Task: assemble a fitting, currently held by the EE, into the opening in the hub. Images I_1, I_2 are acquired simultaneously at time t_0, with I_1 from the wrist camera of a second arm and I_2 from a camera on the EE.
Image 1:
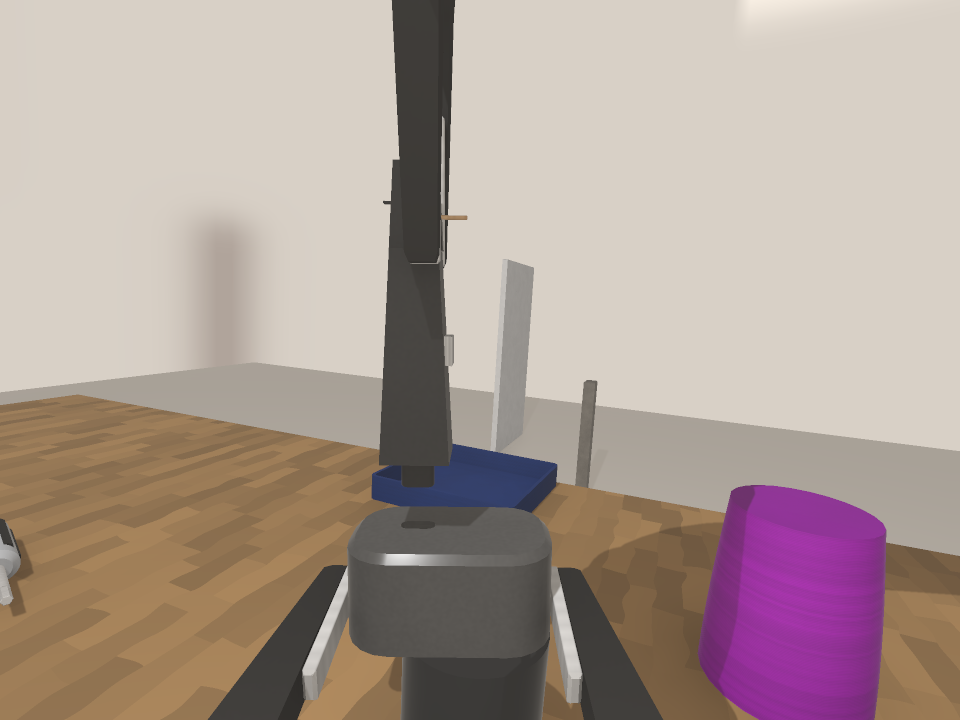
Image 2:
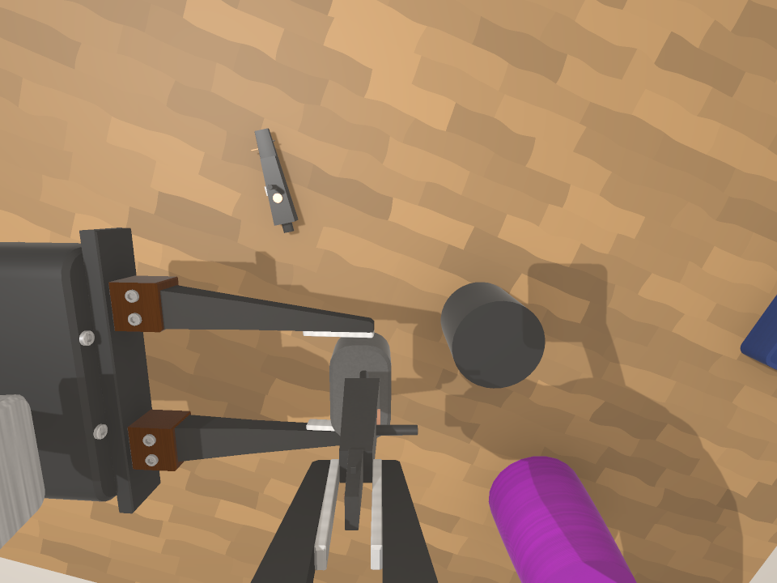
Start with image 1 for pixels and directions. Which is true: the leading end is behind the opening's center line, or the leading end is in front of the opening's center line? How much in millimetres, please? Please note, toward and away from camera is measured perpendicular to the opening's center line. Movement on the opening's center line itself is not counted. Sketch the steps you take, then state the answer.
Image 1: leading end at (418, 484), opening at (418, 524)
Image 2: leading end at (363, 388), opening at (363, 379)
Let g be the gap along the axis, d the offset away from image 1's camera, and s the offset to the right in image 1
s ≈ 0.0 mm
In image 1 it looks 6.5 mm out along the axis: 0.91 g + 0.42 d = 6.5
In image 2 it looks 0.0 mm across the axis (right is positive): 0.98 d + 0.22 s = 0.0
Solving: g = 7.1 mm, d = 0.0 mm
Answer: 0.0 mm
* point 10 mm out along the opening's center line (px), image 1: (417, 468)
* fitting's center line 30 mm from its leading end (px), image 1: (417, 306)
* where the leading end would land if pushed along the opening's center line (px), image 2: (363, 379)
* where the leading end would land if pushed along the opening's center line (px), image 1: (418, 524)
